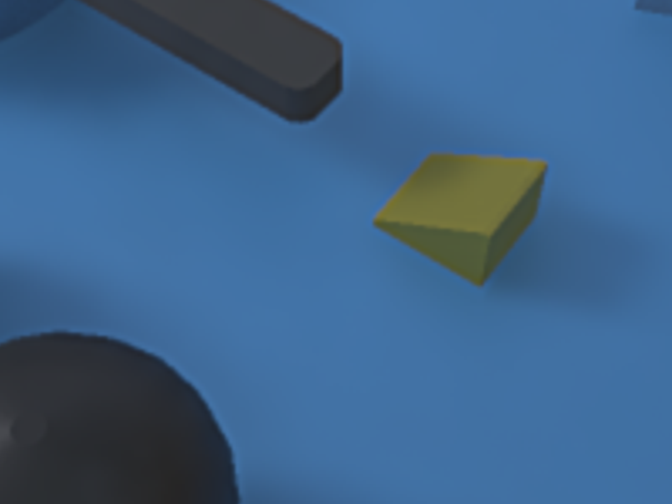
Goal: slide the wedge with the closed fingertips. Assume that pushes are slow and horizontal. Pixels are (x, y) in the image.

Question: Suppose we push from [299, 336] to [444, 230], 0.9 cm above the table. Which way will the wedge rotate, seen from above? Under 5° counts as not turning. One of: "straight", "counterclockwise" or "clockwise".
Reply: straight

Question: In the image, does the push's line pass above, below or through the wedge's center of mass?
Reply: Through it

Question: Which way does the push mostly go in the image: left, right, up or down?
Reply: right
